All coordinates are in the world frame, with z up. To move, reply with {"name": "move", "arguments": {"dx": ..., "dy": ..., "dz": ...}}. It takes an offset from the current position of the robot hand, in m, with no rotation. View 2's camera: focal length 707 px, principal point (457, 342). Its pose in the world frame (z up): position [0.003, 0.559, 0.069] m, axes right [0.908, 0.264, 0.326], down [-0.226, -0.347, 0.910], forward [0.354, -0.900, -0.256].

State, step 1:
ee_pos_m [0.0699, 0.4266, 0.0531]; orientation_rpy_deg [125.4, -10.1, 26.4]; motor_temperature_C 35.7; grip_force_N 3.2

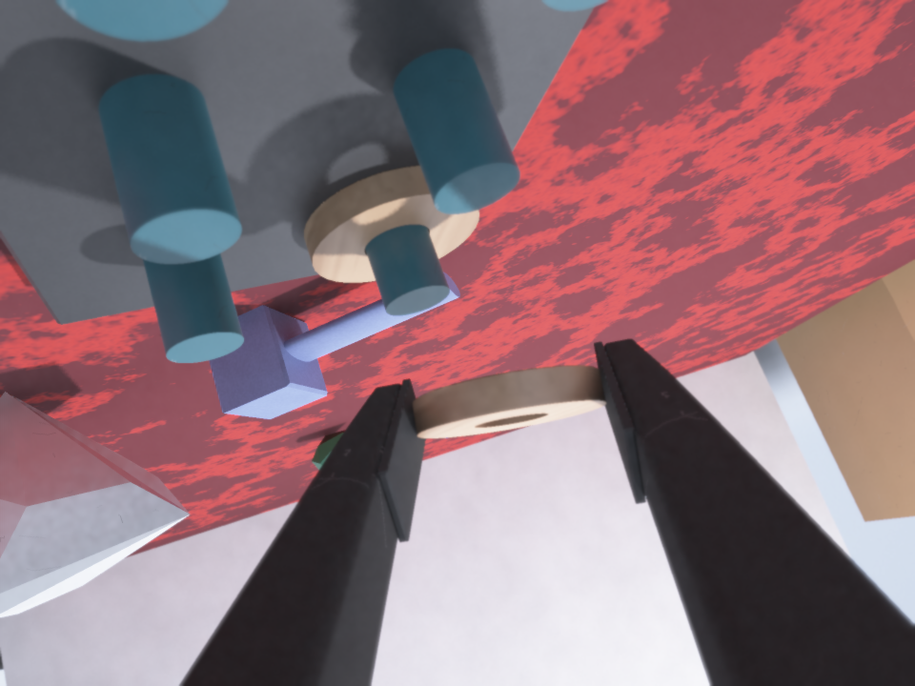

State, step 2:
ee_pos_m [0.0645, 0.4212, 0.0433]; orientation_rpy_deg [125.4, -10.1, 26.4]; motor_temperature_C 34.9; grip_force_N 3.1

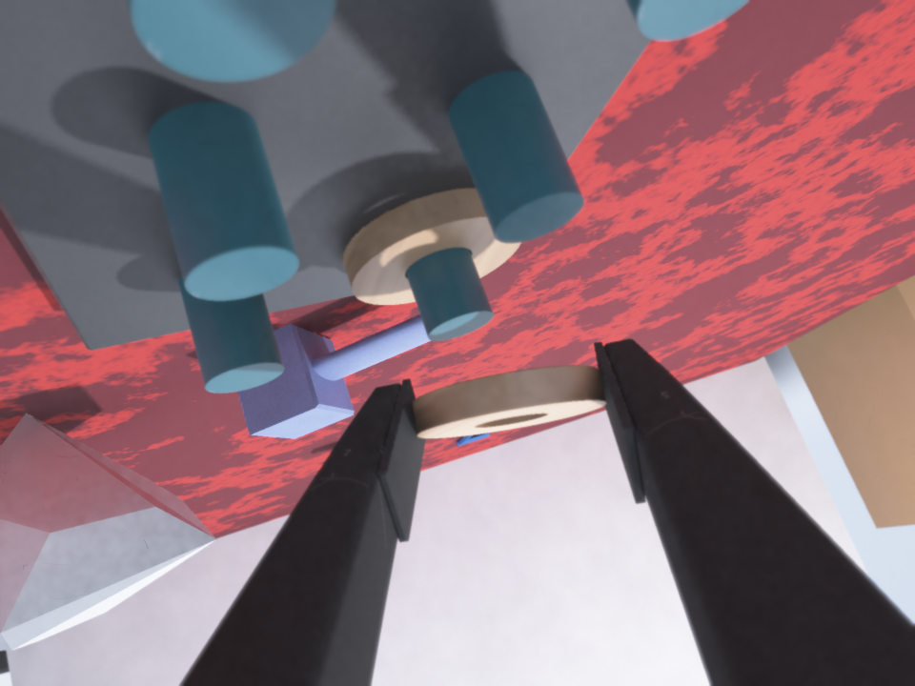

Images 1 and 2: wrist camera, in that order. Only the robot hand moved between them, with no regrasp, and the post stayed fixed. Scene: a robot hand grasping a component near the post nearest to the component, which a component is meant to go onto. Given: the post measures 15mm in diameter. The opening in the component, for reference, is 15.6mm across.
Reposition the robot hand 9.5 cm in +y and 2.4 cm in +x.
{"name": "move", "arguments": {"dx": 0.0240, "dy": 0.0950, "dz": 0.0000}}

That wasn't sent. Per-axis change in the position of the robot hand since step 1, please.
[-0.0054, -0.0054, -0.0098]

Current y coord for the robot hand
0.4212
